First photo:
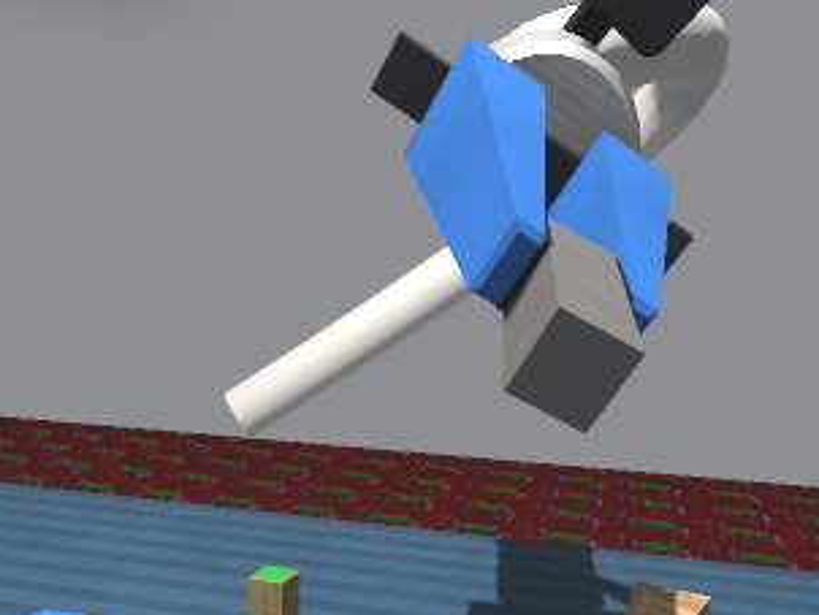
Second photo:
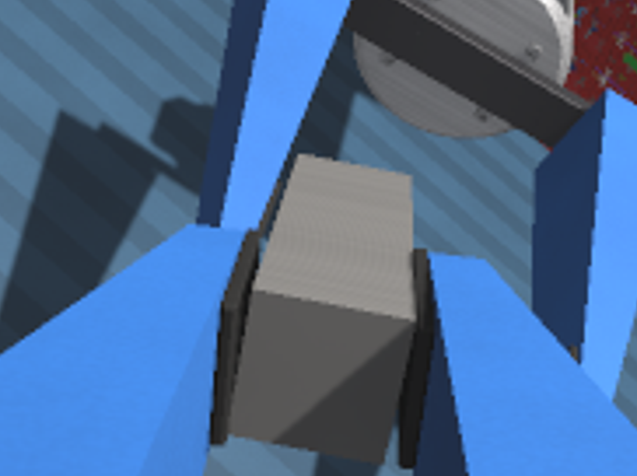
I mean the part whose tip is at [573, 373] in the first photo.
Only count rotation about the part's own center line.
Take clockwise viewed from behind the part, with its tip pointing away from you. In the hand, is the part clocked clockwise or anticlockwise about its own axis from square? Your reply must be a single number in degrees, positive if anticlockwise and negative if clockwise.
-4
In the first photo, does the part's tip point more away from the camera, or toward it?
toward
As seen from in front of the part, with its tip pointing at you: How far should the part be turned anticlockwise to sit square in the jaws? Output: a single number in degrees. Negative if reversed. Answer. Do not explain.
-4
